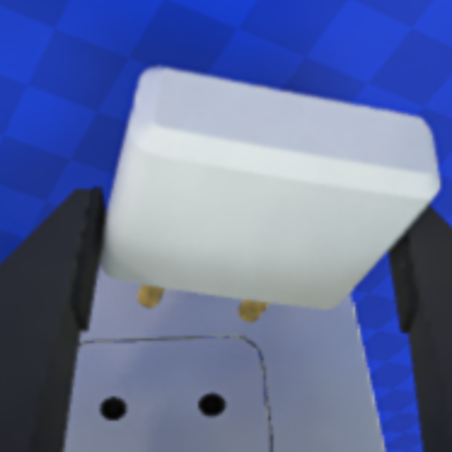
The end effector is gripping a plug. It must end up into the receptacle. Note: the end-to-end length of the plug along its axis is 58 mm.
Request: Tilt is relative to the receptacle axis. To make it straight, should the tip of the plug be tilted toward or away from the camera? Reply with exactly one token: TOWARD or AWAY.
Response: TOWARD
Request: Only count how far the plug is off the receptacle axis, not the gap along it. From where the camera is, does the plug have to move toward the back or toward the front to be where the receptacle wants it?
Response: front
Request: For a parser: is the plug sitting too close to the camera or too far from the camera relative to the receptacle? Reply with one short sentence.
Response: It is too far from the camera.
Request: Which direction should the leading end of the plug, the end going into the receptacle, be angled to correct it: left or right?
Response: right
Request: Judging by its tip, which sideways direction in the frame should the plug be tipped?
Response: Right
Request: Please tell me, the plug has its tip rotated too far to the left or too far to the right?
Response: Too far to the left.
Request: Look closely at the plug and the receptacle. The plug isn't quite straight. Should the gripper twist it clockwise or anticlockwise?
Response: anticlockwise
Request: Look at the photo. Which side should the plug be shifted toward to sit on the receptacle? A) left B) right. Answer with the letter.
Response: A
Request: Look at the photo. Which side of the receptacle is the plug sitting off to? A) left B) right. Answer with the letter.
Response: B
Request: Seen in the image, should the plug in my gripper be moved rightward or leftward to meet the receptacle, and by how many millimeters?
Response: Leftward, 9 mm
